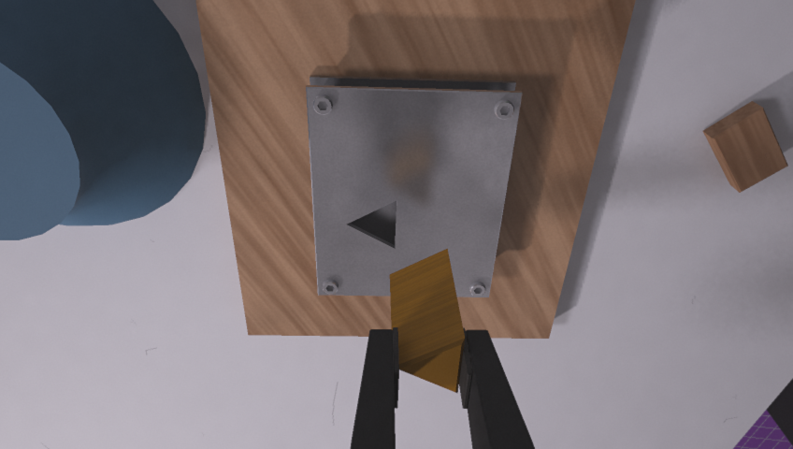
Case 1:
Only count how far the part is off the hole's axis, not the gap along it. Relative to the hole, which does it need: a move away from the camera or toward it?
toward

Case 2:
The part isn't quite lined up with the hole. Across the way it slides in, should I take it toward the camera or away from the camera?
toward

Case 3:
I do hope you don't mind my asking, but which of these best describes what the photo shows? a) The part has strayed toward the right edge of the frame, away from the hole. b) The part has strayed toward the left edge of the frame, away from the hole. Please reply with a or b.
a

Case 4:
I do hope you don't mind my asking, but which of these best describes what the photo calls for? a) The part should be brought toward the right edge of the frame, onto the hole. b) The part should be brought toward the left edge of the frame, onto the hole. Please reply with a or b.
b

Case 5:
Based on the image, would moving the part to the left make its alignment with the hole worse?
No
